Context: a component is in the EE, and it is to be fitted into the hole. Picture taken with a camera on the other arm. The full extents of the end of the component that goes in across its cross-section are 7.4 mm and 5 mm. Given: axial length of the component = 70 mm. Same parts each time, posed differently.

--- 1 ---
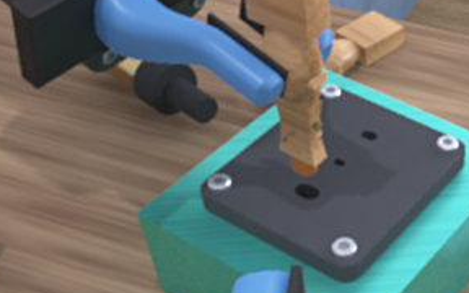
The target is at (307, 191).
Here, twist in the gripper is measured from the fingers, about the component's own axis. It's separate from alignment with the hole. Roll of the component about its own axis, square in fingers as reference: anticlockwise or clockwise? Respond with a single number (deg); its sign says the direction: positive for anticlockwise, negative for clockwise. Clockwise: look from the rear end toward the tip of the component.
0
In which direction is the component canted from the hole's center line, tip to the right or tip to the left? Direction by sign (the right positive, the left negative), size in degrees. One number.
0
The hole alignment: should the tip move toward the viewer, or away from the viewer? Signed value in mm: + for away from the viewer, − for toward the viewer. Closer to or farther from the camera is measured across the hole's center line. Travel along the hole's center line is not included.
0.0
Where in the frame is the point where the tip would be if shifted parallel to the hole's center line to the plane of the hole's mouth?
(307, 191)
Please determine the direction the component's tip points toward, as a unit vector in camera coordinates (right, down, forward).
[-0.03, 0.67, 0.74]

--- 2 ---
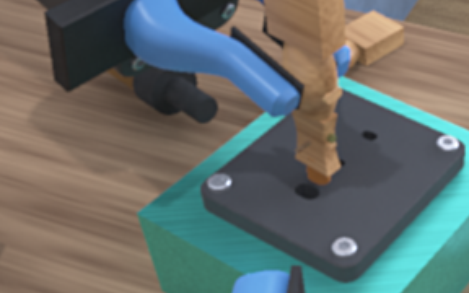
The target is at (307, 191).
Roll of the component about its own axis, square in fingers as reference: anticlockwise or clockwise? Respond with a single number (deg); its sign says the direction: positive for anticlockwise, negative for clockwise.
0
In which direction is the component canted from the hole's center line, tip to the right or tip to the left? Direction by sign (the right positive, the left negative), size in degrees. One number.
0
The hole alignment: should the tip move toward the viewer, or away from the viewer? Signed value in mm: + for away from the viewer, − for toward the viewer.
-4.2
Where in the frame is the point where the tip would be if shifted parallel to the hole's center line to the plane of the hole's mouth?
(319, 180)
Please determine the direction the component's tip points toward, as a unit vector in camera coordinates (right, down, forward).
[-0.03, 0.67, 0.74]

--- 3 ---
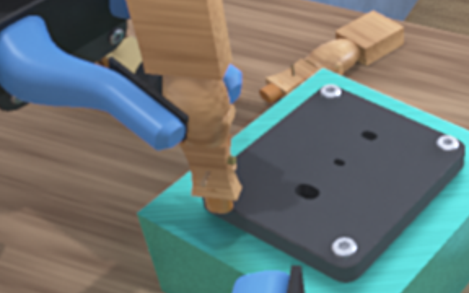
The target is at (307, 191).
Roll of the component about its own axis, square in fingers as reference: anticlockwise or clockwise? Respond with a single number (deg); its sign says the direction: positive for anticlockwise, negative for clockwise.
26
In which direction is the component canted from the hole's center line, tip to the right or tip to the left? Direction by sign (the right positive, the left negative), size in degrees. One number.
0
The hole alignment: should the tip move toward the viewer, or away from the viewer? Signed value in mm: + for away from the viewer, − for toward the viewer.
2.7
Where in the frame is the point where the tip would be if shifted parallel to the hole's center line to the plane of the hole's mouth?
(220, 210)
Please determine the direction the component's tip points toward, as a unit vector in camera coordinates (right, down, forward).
[-0.03, 0.67, 0.74]

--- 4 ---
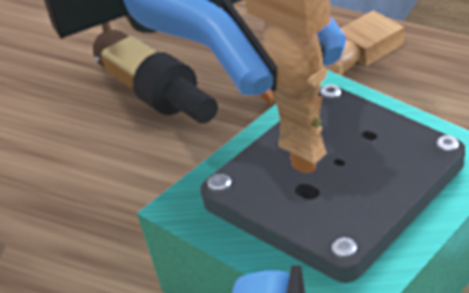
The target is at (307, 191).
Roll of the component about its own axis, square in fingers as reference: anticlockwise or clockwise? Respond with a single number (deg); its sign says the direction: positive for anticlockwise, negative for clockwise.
20
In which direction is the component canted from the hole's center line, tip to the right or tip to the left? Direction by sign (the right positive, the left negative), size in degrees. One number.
0
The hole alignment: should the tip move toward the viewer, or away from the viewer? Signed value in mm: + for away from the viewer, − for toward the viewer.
-0.1
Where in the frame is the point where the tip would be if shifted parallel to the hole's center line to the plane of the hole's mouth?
(306, 191)
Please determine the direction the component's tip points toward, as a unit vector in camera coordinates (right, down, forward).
[-0.03, 0.67, 0.74]
